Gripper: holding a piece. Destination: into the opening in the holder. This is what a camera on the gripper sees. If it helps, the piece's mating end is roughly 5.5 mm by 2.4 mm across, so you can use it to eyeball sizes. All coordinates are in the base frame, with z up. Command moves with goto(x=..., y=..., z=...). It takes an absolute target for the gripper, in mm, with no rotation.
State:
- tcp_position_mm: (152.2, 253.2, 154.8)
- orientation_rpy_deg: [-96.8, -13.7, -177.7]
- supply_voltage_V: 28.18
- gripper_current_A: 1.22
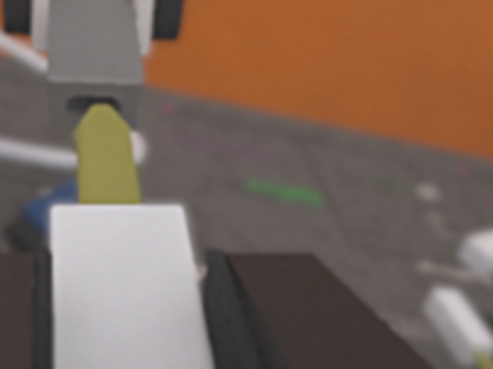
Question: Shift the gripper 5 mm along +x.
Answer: goto(x=157.2, y=253.2, z=154.8)
